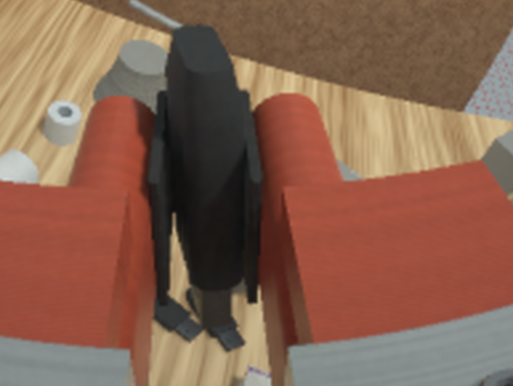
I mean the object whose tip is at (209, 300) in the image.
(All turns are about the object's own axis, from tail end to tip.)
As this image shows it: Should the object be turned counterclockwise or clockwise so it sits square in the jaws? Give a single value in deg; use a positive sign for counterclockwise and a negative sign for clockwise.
-11.1

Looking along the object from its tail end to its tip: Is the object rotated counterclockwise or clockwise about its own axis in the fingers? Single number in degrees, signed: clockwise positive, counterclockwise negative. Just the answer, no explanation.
-11.1
